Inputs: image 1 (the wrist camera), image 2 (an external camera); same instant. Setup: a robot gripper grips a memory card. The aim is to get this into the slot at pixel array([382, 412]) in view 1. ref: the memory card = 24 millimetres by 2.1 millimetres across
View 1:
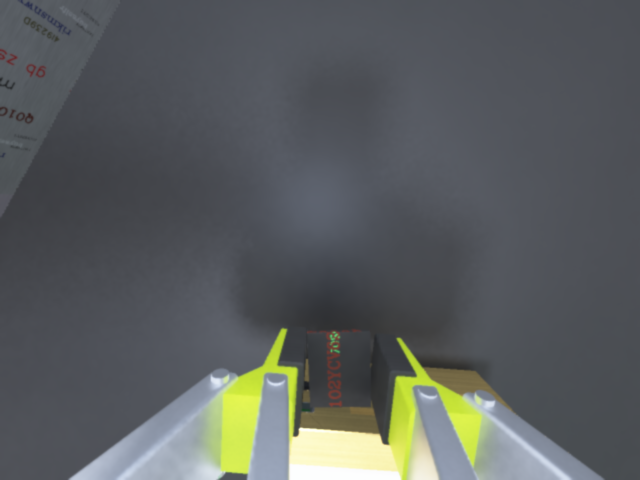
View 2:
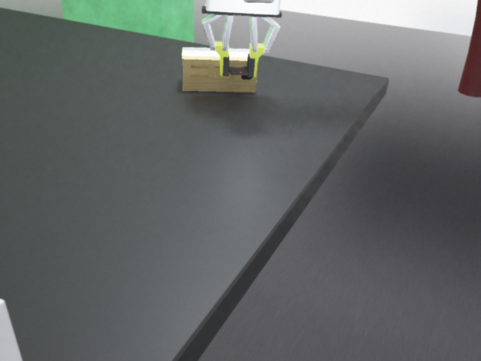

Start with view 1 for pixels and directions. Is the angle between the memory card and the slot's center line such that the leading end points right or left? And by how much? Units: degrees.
Right, 6 degrees
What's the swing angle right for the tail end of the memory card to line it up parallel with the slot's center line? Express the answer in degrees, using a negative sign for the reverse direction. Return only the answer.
6
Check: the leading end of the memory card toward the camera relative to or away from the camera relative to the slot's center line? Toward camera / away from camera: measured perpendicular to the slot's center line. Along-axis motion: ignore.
Toward
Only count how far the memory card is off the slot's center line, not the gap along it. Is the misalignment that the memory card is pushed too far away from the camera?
No
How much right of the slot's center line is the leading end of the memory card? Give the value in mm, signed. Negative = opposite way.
-16.5
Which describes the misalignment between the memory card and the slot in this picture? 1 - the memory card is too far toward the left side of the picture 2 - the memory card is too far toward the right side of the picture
1
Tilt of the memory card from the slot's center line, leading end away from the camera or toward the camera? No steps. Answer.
Away
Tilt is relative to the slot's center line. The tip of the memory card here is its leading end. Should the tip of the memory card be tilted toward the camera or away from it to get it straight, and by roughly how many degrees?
Toward the camera, 4°
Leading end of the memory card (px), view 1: (340, 405)
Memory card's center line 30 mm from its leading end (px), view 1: (338, 335)
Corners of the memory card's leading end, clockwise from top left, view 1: (310, 404), (370, 403), (370, 407), (310, 408)
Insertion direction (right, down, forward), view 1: [-0.07, 0.99, 0.13]
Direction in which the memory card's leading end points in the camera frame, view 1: [0.04, 0.99, 0.17]
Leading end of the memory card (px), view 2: (235, 67)
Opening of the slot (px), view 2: (223, 67)
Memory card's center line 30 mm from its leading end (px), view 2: (239, 73)
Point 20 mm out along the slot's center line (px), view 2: (224, 71)
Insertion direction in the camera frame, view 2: [-0.07, -0.51, 0.86]
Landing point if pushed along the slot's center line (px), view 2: (235, 67)
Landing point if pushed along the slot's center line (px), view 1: (339, 411)
